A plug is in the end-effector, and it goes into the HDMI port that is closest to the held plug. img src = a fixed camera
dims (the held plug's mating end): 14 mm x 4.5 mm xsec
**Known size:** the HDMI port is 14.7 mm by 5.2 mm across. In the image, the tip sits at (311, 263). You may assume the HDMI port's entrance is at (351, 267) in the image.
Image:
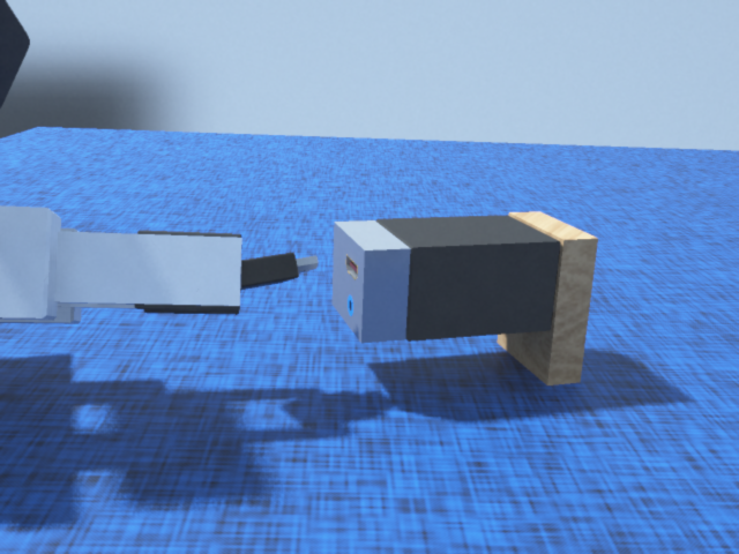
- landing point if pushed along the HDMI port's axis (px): (348, 262)
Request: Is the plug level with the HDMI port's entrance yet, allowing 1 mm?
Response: no
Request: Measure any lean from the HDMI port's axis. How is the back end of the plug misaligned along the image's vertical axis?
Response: Tilted down
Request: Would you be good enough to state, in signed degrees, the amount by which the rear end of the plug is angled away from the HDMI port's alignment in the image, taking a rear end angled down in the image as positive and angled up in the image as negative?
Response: +6°
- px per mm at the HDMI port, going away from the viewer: 0.7
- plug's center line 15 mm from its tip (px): (272, 270)
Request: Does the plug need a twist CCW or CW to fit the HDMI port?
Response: It needs a 22° twist CW.
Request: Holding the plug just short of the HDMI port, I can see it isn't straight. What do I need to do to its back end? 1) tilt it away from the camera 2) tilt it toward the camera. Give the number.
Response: 1
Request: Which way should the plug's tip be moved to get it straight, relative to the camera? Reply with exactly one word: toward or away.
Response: toward
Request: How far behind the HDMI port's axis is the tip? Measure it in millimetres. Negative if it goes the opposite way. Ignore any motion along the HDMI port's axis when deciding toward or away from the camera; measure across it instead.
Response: 4
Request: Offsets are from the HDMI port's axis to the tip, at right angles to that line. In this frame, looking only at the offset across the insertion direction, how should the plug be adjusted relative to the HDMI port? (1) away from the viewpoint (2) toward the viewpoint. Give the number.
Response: 2
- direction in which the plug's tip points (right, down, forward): [0.89, -0.16, 0.44]
